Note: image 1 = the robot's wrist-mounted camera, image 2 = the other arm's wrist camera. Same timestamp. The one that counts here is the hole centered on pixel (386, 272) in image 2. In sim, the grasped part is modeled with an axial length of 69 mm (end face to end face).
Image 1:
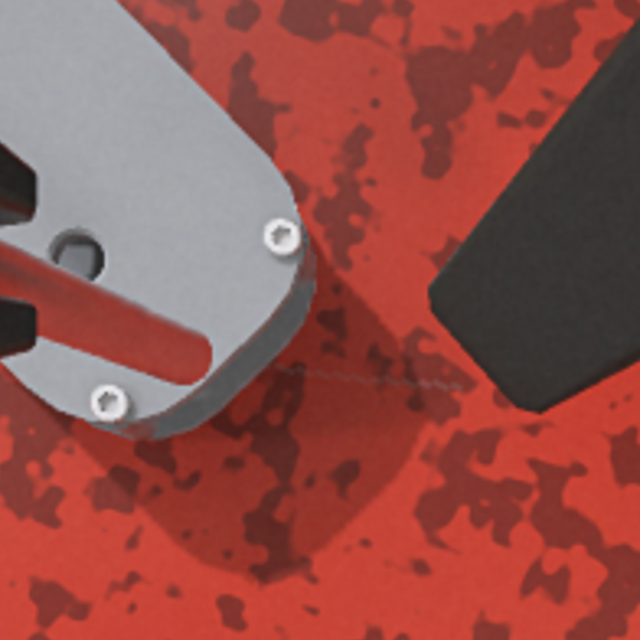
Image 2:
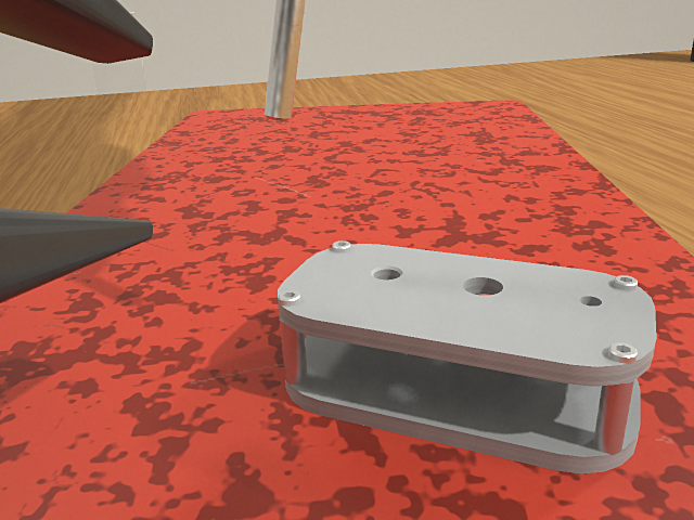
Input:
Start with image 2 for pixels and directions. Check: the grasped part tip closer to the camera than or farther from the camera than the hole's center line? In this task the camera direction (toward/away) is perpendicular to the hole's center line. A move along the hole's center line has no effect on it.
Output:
Farther

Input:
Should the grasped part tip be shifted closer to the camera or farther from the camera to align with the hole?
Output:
Closer

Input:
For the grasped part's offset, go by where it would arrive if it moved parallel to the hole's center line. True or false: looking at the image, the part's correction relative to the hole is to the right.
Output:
True

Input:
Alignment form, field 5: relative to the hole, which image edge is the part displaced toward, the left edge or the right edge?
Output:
Left edge

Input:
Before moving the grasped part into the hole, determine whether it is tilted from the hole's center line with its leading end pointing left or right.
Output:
Left

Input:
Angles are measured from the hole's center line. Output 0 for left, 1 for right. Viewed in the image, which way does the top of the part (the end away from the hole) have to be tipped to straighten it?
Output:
0

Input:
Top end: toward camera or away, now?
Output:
away

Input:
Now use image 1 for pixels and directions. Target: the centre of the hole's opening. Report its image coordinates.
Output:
(77, 258)

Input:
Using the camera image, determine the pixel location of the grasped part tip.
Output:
(186, 357)

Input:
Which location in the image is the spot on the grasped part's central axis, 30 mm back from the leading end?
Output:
(53, 303)

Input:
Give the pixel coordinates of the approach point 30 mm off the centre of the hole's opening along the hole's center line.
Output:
(12, 199)

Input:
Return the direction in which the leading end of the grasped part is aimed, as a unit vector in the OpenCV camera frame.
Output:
[0.14, 0.01, 0.99]

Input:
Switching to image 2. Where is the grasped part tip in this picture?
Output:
(277, 119)

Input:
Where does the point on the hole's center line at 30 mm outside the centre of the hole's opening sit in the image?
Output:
(384, 140)

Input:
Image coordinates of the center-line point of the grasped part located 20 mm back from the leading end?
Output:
(288, 20)

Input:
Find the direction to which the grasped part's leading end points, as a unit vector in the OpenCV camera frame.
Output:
[-0.15, 0.93, 0.35]

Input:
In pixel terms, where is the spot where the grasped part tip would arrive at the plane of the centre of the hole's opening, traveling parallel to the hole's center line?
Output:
(289, 261)

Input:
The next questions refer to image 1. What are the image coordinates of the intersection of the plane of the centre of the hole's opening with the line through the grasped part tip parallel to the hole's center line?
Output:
(230, 396)
